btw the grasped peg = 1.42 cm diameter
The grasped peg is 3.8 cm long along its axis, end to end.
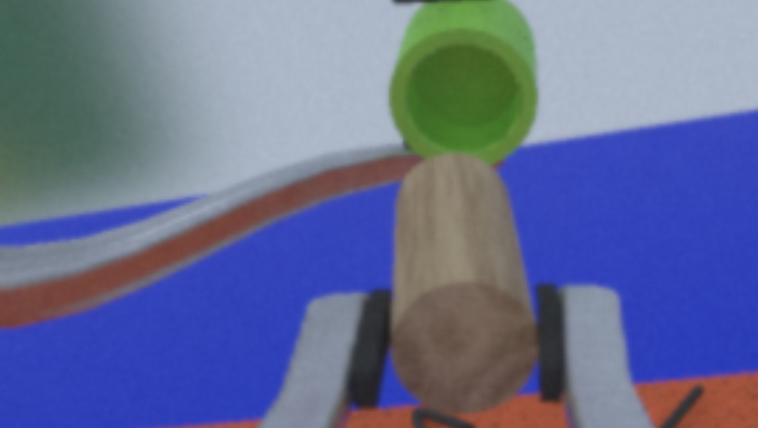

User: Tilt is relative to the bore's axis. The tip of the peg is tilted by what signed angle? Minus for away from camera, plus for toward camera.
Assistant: -4°

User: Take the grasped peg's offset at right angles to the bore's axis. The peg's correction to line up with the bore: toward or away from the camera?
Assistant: Toward

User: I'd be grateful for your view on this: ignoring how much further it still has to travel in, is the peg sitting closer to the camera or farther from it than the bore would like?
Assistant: farther

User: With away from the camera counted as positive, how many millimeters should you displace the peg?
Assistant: -3.2 mm

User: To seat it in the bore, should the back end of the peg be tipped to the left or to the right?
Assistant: left

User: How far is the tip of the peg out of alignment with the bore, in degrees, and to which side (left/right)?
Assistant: 4 degrees, left

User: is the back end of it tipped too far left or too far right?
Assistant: right
